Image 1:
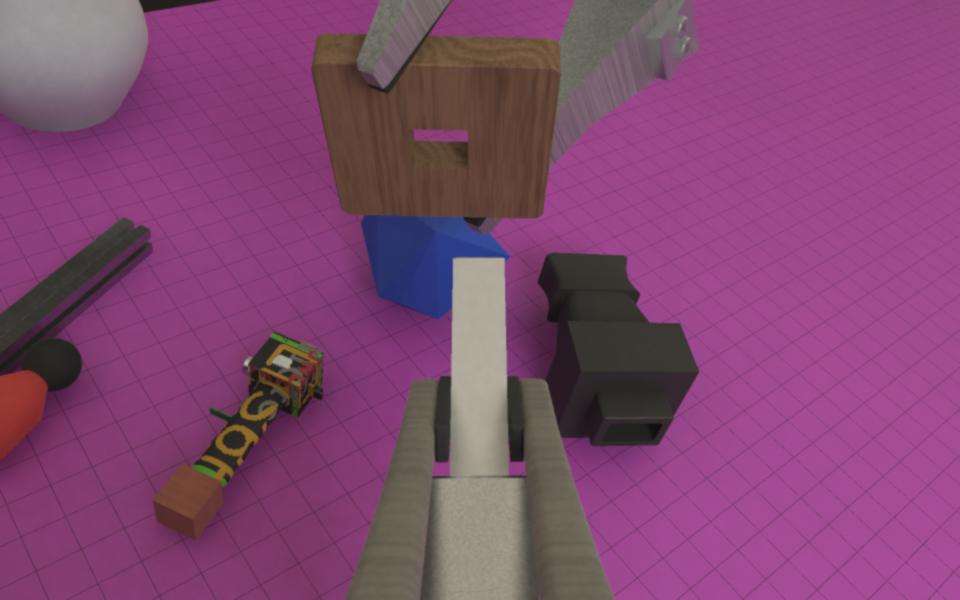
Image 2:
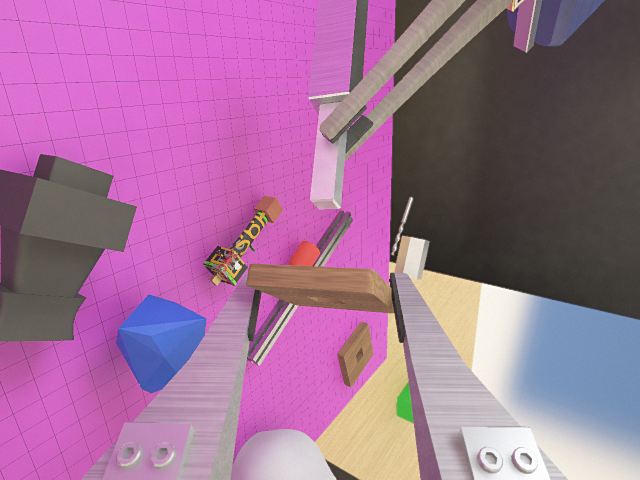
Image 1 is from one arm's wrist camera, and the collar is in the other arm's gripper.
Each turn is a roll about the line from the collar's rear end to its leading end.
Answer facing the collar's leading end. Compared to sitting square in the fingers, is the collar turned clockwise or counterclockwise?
Clockwise
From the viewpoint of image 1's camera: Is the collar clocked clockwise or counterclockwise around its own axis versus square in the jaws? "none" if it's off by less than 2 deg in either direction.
Clockwise
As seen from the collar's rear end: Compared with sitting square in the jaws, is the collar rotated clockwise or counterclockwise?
Counterclockwise
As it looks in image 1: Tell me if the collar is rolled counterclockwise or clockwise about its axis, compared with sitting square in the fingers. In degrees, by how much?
Clockwise, 19 deg
